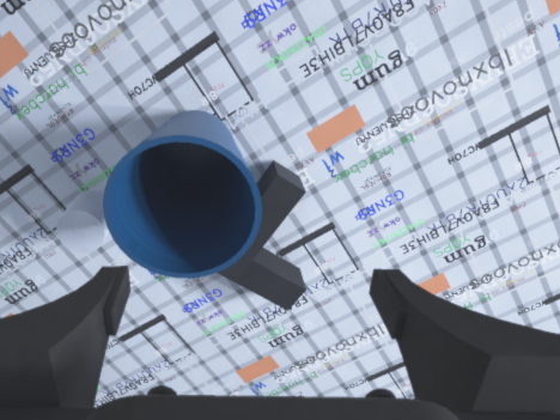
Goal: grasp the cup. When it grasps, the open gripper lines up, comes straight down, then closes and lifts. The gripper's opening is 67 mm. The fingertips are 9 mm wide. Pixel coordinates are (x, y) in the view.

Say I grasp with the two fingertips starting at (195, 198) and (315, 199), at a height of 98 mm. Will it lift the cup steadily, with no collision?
Yes.
